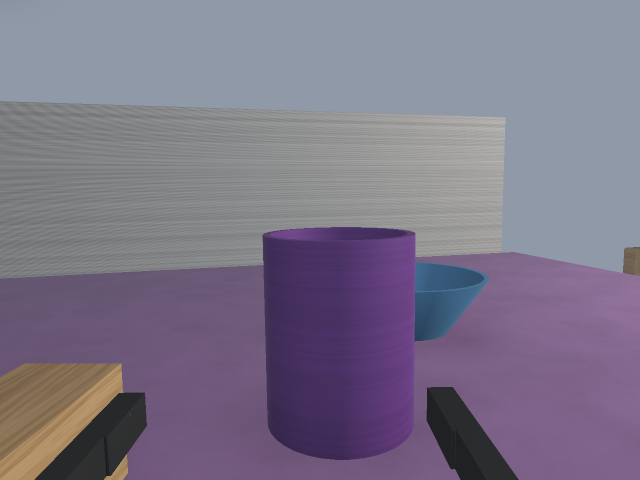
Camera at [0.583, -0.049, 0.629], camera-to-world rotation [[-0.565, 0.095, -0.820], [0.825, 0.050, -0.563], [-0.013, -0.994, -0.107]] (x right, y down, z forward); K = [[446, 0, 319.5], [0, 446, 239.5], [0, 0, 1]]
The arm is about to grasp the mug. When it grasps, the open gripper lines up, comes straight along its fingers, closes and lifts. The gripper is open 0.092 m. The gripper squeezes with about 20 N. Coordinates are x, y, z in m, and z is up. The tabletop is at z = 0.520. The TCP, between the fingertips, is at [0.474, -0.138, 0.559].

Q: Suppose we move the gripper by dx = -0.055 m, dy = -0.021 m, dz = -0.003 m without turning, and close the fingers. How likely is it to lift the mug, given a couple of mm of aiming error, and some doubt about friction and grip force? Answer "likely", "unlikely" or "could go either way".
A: likely

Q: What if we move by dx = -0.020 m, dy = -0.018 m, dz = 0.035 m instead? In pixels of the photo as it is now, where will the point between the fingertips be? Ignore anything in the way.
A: [279, 284]

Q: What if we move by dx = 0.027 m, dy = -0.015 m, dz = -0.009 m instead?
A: [191, 460]

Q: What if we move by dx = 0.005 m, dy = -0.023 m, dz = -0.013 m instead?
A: [228, 429]

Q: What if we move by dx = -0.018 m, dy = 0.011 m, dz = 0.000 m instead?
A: [343, 394]
